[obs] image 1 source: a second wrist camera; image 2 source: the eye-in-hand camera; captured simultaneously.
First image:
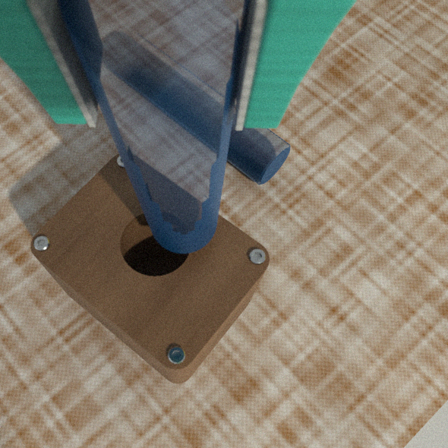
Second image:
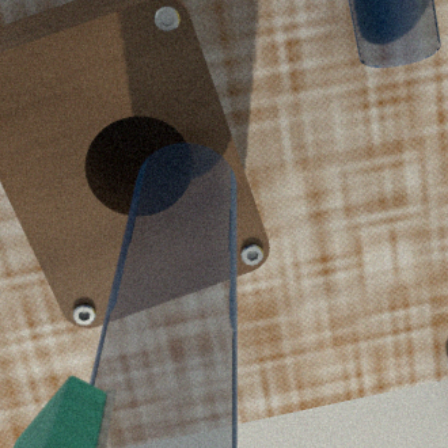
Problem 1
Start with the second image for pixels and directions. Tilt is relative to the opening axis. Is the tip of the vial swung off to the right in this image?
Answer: Yes.
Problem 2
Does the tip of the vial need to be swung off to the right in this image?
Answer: No.
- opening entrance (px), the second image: [139, 167]
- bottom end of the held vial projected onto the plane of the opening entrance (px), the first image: [183, 232]
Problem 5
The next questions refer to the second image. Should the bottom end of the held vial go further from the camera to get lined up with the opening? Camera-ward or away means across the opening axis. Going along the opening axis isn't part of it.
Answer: no
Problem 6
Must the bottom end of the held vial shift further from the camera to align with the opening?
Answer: no
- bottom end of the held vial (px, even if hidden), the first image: [183, 221]
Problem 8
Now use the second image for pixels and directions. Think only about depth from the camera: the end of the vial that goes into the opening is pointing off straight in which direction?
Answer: Toward the camera
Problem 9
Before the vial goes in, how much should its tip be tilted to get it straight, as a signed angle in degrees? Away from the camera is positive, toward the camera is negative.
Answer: +7°
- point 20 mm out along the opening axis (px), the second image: [140, 197]
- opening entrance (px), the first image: [155, 242]
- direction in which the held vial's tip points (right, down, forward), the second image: [0.00, -0.44, 0.90]
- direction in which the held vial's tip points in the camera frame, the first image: [0.06, 0.17, 0.98]
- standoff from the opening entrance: 0.92 cm
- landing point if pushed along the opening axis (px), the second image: [184, 172]
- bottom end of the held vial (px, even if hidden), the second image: [187, 185]
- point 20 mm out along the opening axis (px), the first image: [152, 219]
